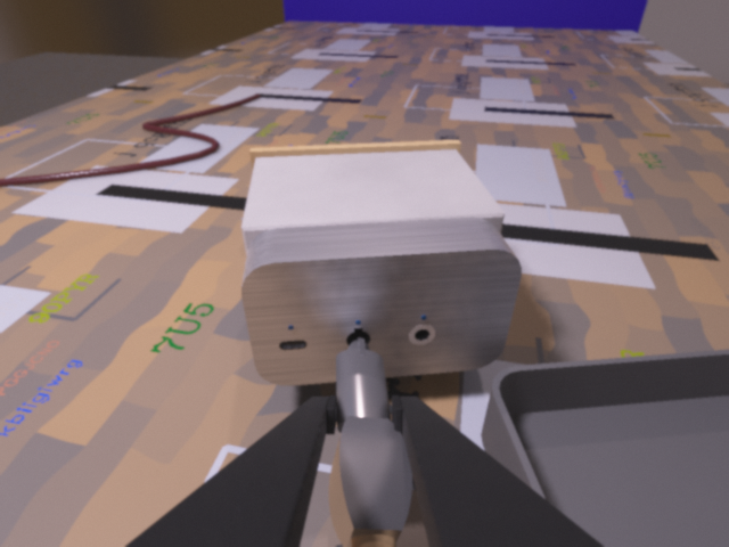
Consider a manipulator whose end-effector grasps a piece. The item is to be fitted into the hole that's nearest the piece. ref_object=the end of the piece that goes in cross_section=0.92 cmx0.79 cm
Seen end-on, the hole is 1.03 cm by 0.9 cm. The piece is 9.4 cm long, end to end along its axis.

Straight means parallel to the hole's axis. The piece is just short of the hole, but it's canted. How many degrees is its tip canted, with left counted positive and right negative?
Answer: -3°
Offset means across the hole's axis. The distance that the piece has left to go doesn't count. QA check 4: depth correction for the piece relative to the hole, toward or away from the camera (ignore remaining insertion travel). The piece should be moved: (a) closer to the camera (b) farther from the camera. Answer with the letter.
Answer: a
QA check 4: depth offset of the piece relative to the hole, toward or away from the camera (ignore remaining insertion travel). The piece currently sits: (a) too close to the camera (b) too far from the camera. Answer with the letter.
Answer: b
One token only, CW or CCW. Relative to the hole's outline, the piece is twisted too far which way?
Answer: CW
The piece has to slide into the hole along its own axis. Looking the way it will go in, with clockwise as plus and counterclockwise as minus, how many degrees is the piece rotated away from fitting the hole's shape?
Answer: +12°
